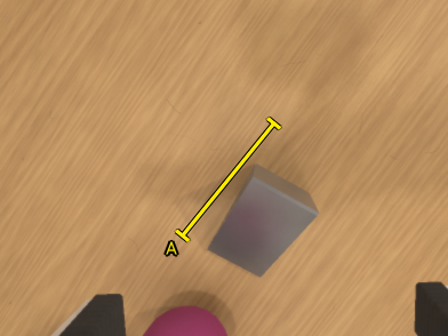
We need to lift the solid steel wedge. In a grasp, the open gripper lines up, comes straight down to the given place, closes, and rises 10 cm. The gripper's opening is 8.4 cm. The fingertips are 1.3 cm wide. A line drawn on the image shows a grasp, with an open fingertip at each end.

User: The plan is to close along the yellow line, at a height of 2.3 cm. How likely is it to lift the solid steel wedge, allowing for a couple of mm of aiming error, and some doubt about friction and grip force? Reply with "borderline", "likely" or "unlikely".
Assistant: unlikely
